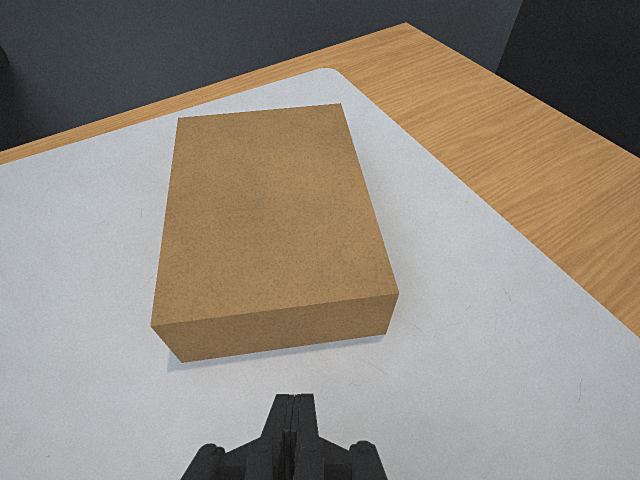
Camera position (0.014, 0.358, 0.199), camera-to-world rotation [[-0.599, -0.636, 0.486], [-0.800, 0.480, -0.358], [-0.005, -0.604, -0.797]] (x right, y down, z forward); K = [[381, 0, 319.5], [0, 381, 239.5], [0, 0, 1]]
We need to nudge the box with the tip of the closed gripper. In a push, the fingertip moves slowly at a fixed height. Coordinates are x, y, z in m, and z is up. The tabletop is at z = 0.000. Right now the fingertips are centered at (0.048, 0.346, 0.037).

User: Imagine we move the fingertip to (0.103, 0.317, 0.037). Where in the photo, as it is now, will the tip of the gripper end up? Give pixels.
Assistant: (280, 282)

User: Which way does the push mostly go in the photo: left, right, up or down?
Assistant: up

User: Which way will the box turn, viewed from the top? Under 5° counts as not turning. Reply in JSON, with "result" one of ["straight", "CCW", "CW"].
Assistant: {"result": "straight"}
